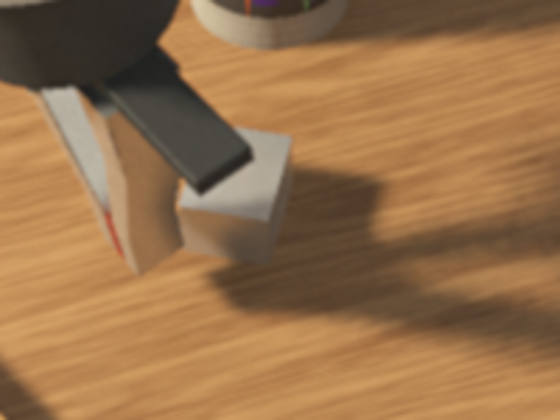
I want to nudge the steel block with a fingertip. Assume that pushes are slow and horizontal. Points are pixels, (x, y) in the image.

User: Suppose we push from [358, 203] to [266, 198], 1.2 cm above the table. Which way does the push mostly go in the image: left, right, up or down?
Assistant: left

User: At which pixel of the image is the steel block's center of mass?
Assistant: [237, 193]

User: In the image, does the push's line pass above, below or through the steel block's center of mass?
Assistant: Through it

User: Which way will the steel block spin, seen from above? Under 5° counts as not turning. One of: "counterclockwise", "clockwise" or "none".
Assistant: none
